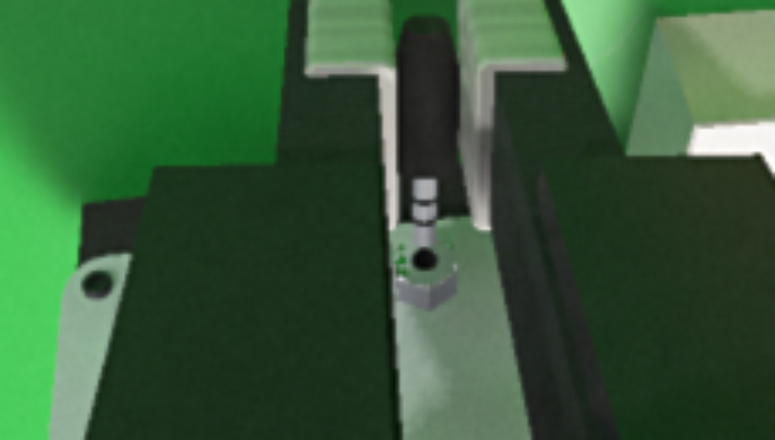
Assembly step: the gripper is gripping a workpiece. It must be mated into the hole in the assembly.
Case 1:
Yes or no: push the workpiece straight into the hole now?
No. Swing the workpiece's tail end 2.3° left and 19.9° towards the camera, pivoting on its tip. Shift the workpiece 1 mm towards the camera. Then slide it straight in.
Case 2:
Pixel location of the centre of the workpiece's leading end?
[424, 243]
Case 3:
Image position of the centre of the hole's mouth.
[424, 259]
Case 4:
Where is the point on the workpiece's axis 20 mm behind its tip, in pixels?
[425, 125]
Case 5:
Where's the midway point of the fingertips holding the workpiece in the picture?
[423, 61]
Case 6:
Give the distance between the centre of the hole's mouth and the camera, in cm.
18.2 cm
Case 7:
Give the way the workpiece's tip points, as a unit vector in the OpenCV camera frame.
[0.01, 0.90, 0.44]
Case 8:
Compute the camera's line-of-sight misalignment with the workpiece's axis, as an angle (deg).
54.6
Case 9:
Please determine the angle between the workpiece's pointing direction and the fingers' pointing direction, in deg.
90.0
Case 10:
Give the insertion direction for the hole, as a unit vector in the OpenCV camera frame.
[0.06, 0.69, 0.72]
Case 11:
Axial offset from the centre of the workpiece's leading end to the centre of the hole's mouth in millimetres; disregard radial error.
3 mm
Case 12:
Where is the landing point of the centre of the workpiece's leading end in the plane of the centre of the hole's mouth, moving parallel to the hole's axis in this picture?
[424, 254]
